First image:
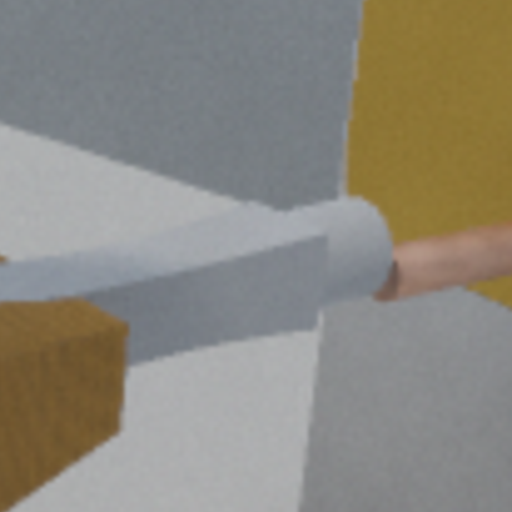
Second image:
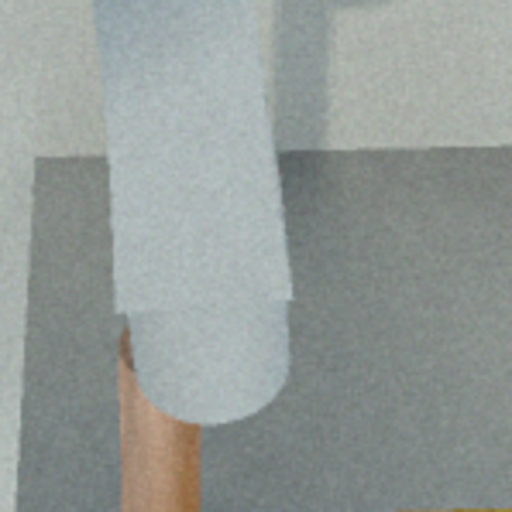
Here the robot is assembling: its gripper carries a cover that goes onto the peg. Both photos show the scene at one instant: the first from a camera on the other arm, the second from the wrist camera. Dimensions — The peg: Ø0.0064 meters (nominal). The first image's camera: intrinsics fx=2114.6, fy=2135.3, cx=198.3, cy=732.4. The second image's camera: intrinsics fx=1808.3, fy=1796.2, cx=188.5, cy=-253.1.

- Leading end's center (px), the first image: [357, 247]
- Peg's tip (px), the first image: [380, 275]
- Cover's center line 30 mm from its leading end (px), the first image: [173, 292]
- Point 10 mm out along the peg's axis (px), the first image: [318, 288]
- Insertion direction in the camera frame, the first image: [0.77, -0.27, 0.58]
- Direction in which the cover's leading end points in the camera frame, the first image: [0.72, -0.30, 0.62]
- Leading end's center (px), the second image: [212, 362]
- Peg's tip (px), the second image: [159, 345]
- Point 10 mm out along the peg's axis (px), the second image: [158, 252]
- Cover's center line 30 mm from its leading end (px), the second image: [182, 57]
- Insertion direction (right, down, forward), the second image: [0.00, 0.86, 0.51]
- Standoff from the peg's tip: 0.6 mm
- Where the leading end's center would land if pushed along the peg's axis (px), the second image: [212, 367]
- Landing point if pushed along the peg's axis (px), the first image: [360, 246]

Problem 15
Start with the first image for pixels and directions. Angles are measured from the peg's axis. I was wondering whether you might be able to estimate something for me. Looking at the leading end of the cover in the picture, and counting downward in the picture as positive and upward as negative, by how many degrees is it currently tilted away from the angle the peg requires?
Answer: -2°

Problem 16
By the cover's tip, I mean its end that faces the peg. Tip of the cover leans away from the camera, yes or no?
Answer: Yes

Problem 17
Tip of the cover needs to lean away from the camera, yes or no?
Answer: No

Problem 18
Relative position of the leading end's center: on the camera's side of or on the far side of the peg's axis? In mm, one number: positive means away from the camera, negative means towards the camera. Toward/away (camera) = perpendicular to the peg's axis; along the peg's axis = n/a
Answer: 2.6

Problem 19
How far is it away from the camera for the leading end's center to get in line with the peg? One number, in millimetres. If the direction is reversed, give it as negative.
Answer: -2.6
